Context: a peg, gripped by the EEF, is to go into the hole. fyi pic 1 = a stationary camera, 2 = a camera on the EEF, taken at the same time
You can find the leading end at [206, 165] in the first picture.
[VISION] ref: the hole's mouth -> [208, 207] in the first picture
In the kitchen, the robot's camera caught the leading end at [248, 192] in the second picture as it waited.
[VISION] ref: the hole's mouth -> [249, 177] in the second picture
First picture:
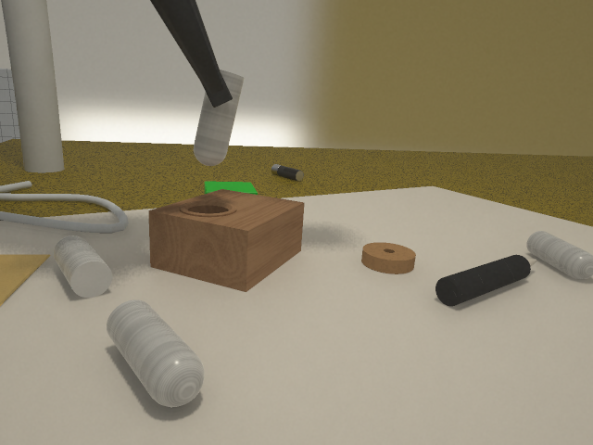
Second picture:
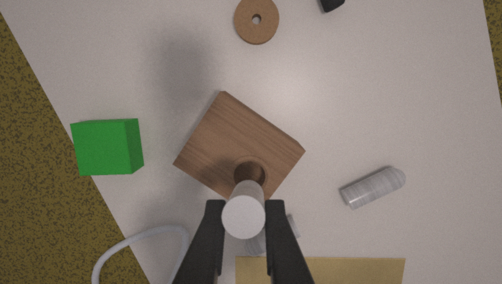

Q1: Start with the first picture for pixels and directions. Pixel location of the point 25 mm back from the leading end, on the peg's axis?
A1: [216, 121]
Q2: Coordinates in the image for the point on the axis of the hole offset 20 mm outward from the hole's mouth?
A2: [208, 173]
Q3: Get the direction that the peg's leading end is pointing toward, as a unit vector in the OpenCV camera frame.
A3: [-0.26, 0.94, 0.21]
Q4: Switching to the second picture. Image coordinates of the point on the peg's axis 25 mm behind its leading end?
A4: [246, 202]
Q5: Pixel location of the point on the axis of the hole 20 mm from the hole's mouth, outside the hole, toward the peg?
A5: [248, 188]
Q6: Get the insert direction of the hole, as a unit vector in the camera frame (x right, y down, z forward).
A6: [0.01, -0.21, 0.98]
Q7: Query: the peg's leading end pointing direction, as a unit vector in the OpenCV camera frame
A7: [0.04, 0.00, 1.00]
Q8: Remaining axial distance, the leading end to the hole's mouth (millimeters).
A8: 24.8 mm
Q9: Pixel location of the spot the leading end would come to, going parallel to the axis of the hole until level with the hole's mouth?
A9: [249, 178]
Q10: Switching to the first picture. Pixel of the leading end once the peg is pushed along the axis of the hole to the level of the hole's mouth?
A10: [206, 207]
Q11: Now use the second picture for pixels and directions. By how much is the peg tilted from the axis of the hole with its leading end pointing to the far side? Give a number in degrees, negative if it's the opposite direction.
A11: 12
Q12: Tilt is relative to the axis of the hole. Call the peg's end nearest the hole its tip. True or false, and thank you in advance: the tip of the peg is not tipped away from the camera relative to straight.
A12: False
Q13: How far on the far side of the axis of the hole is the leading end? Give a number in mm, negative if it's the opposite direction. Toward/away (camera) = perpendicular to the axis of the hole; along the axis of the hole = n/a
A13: 1.0
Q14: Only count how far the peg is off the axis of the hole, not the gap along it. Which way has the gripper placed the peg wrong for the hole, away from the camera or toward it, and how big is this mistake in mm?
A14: Away from the camera, 1.0 mm.
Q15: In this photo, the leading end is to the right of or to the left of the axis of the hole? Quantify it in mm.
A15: 0.1 mm right
